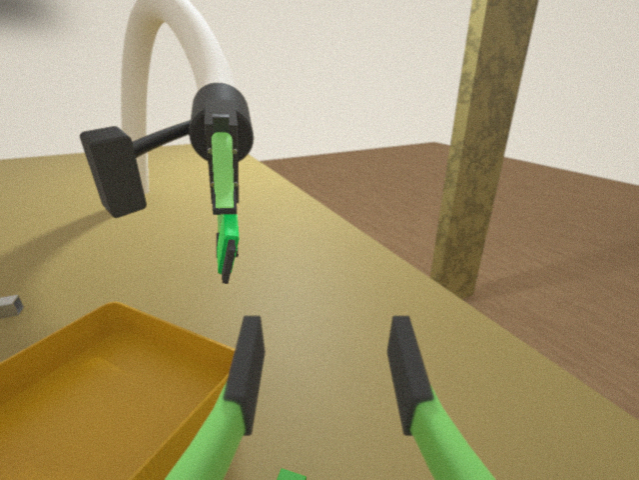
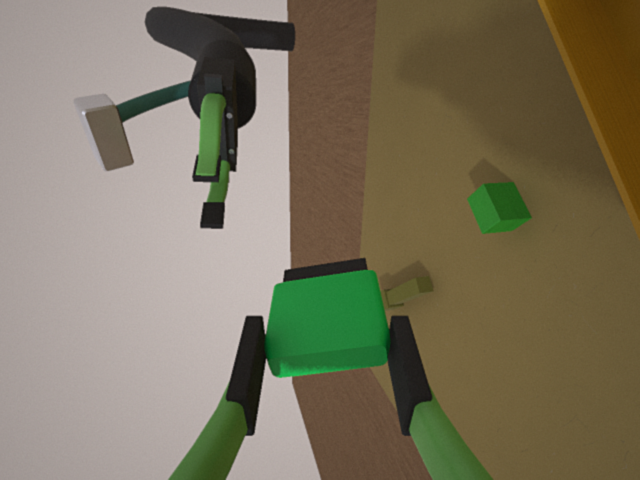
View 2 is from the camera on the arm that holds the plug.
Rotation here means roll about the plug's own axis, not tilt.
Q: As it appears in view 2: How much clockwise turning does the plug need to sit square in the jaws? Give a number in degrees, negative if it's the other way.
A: 10.7
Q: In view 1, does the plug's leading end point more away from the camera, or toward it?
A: toward
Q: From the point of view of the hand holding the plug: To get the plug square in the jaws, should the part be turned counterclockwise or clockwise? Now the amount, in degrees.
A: 10.7° clockwise
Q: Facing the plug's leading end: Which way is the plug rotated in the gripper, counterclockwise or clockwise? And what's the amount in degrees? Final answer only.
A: 10.7° clockwise
